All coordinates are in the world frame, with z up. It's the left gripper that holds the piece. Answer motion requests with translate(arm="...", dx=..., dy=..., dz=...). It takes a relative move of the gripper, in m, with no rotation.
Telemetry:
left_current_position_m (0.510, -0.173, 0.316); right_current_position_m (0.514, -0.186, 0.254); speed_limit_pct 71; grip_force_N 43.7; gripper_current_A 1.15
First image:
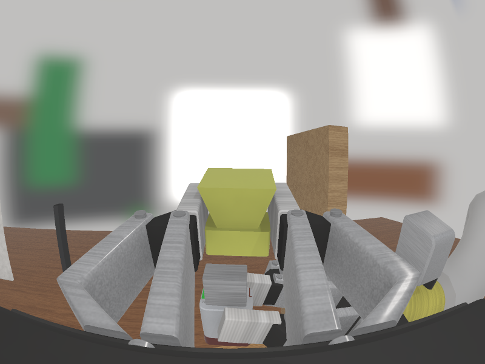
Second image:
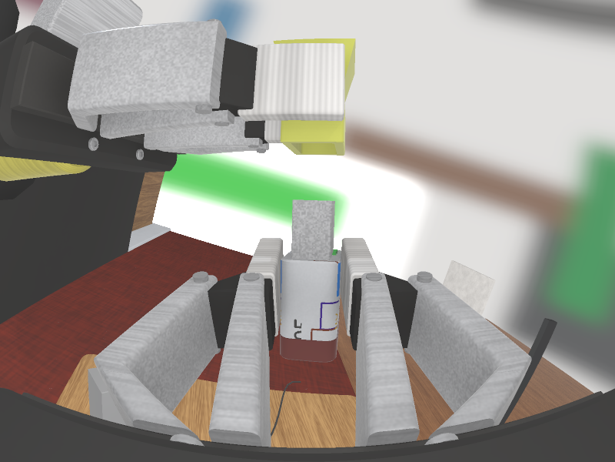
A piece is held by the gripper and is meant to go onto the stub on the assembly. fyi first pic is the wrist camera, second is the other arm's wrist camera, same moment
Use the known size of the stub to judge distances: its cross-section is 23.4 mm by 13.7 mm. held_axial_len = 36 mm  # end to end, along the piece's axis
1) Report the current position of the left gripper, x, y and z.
(0.510, -0.173, 0.316)
